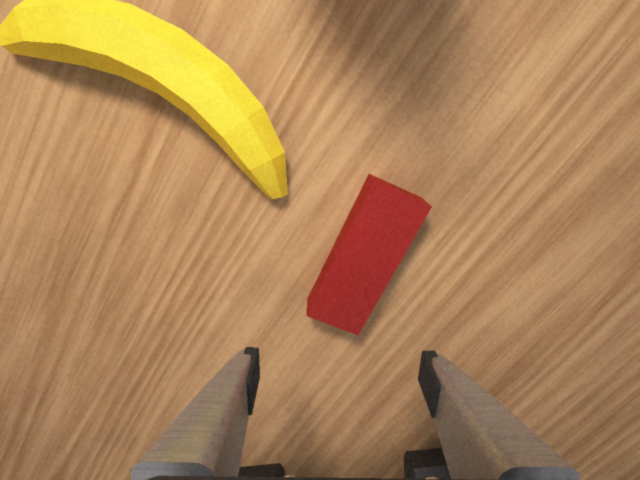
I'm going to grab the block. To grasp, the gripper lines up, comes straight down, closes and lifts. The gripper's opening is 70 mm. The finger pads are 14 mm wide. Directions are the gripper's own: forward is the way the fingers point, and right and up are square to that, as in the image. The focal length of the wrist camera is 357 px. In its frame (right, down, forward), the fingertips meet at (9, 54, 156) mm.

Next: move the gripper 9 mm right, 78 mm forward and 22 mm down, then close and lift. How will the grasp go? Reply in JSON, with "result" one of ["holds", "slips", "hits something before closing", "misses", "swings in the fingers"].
{"result": "holds"}

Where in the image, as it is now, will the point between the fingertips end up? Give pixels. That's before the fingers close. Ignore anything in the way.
(345, 310)

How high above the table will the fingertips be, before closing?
10 mm

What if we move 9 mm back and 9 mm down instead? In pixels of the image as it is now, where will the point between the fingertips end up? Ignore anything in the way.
(340, 394)

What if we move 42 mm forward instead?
(335, 311)
